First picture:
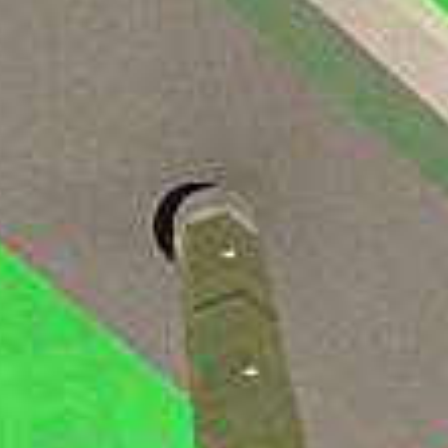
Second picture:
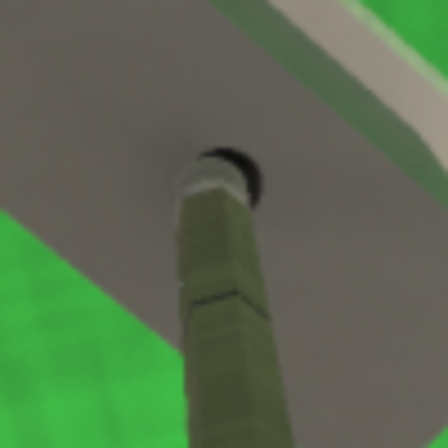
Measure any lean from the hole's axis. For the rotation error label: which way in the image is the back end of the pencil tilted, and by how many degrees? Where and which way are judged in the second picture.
Left, 3.5°

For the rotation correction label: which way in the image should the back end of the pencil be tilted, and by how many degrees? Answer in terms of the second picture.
Right, 3.5°

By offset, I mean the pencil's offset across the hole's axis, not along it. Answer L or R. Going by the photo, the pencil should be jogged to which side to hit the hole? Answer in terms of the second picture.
R

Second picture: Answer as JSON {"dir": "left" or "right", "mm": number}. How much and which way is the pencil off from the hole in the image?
{"dir": "left", "mm": 1.4}

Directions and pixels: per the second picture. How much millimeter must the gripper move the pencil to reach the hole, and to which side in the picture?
1.4 mm to the right
